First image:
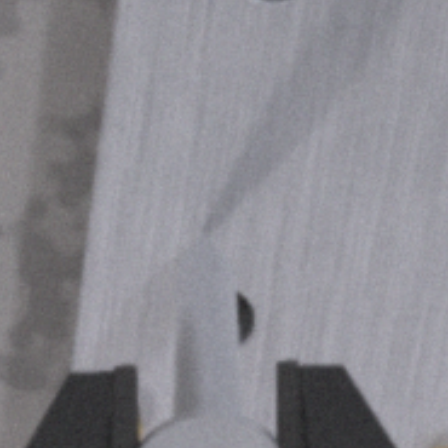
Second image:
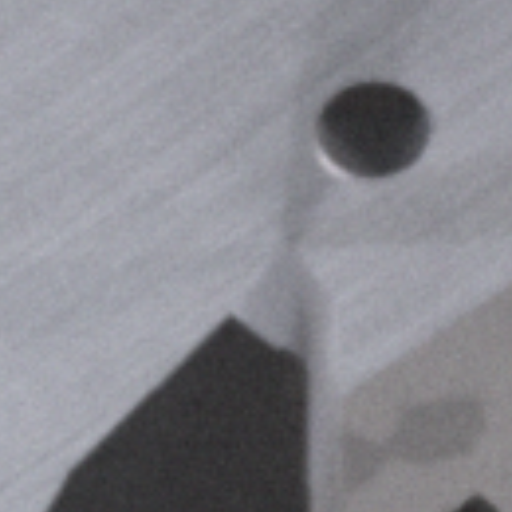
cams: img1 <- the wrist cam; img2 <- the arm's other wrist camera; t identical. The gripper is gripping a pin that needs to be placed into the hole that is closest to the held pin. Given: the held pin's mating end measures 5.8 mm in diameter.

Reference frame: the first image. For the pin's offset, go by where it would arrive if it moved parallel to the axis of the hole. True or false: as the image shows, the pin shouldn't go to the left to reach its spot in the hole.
True
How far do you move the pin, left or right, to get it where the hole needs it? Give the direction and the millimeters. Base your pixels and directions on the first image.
2 mm right
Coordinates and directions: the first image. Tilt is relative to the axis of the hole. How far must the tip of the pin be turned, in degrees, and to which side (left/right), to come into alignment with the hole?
3 degrees, right
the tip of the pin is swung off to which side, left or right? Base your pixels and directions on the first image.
left
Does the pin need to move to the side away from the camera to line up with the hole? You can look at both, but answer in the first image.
Yes
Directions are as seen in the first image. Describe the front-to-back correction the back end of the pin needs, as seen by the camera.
Leaning toward the camera
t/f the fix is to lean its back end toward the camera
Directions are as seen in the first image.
true
